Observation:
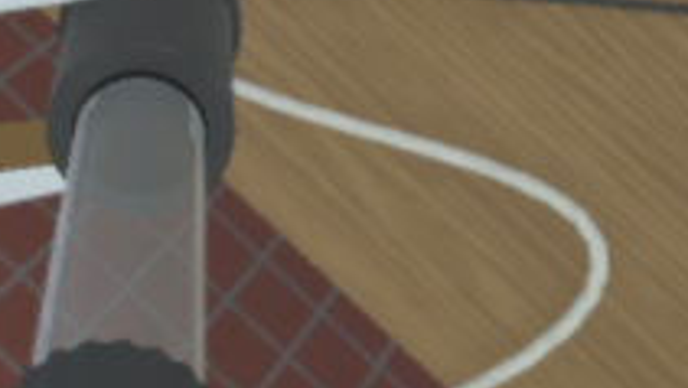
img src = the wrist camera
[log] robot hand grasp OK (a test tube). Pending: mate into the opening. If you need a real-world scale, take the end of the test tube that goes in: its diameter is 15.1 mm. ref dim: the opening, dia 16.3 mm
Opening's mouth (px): [140, 133]
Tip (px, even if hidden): [140, 133]
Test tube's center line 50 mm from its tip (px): [116, 386]
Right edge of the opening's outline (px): [208, 139]
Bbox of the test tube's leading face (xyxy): [82, 80, 197, 185]
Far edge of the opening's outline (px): [134, 194]
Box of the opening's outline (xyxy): [71, 69, 209, 194]
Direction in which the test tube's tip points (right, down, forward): [0.01, -0.33, 0.94]
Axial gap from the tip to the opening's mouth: 0.0002 m
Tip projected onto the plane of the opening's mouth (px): [140, 133]

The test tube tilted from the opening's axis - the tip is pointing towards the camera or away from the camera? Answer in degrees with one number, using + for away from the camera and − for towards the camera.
0

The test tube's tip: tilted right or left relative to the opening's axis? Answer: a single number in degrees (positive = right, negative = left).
0
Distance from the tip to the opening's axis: 0.0000 m
